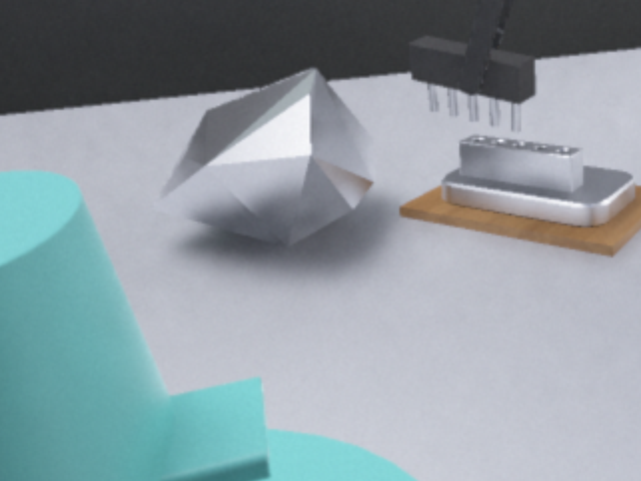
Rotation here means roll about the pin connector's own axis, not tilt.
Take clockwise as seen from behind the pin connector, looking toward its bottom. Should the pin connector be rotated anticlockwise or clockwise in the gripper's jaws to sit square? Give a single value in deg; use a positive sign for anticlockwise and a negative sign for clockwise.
20

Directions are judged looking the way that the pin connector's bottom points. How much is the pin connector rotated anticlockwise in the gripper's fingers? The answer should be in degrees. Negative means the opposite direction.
-20
